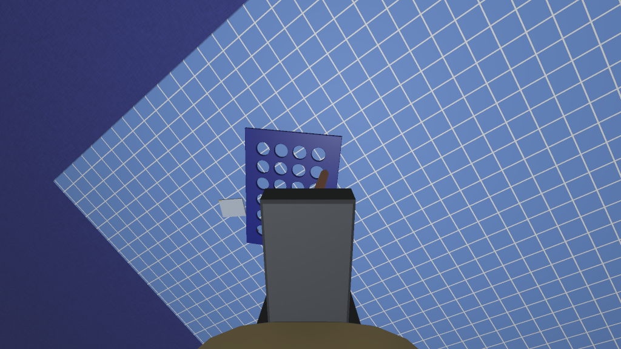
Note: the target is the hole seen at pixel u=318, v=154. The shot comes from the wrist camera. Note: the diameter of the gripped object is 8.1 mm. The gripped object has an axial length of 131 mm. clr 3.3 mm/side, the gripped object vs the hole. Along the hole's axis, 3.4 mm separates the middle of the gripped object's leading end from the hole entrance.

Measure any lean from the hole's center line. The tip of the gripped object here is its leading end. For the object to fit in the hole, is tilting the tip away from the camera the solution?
No
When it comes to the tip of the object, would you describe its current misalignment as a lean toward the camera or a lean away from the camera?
Away
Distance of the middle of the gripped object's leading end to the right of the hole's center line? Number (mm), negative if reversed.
+13.0
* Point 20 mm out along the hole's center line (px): (316, 159)
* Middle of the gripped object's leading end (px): (326, 169)
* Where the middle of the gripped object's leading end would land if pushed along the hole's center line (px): (326, 168)
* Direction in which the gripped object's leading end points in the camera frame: [0.14, -0.25, 0.96]
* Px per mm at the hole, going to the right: 1.0
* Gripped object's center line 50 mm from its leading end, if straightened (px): (321, 186)
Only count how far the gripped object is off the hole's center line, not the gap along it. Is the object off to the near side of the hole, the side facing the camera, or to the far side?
far
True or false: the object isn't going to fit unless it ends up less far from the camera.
True
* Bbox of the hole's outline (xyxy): [311, 147, 325, 161]
